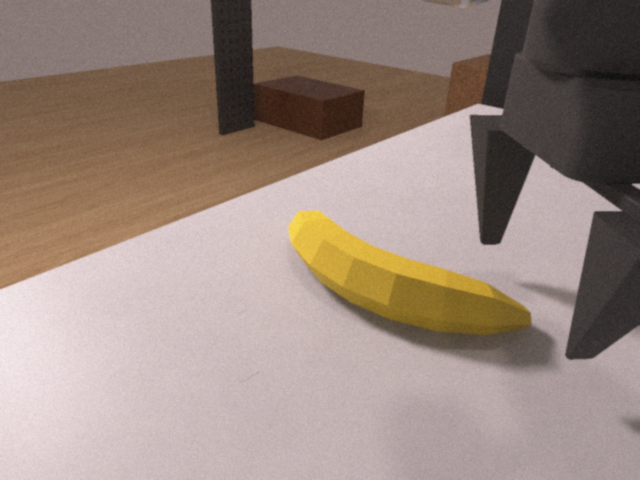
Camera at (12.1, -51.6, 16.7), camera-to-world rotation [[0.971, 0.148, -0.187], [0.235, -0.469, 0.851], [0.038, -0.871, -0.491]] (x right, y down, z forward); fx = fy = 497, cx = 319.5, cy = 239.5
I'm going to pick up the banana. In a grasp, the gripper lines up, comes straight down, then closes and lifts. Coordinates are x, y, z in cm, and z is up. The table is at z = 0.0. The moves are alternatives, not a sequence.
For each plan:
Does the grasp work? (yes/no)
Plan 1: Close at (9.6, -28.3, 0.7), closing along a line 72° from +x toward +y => yes
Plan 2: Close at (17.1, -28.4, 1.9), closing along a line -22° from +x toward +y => no
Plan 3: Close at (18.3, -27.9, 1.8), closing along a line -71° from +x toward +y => no
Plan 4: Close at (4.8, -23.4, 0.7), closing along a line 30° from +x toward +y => yes
